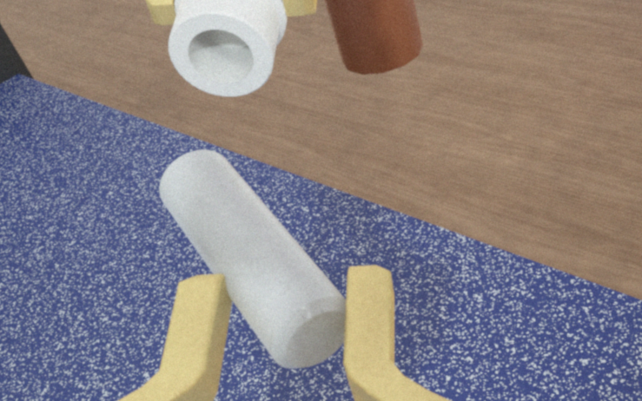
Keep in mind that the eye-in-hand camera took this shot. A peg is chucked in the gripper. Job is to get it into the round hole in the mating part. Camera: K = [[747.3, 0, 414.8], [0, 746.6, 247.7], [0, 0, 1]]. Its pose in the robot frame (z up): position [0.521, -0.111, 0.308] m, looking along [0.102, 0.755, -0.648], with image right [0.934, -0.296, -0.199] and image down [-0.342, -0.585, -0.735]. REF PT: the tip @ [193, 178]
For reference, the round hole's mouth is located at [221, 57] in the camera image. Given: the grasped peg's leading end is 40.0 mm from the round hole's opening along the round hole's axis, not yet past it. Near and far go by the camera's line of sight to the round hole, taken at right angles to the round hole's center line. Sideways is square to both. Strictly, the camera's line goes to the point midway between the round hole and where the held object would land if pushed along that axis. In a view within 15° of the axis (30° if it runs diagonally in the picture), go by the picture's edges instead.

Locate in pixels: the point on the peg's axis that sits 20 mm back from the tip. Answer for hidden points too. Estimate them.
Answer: [239, 237]

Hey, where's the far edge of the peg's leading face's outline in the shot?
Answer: [192, 203]

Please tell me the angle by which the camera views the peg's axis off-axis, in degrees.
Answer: 40 degrees

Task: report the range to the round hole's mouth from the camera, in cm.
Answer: 18.1 cm

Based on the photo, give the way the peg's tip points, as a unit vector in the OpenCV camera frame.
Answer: [-0.58, -0.57, 0.58]

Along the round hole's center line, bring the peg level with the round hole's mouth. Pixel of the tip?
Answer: [223, 53]

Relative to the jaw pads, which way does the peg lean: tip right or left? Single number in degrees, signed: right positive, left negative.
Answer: -34

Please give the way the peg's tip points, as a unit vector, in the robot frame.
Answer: [-0.28, 0.95, 0.16]

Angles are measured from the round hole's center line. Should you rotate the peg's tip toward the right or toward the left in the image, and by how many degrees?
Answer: Toward the right, 29°

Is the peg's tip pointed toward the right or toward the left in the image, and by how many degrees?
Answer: Toward the left, 29°

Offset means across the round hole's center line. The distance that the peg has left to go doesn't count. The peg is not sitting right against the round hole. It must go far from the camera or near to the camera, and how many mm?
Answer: Far from the camera, by 1 mm.

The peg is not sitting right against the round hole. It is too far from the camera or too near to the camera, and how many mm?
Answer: Too near to the camera, by 1 mm.

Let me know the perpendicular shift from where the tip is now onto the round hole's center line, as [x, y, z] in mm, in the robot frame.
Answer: [-0.8, 0.4, -0.9]

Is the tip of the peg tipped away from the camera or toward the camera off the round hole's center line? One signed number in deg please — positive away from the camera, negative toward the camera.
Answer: 19

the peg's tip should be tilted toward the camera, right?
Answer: yes
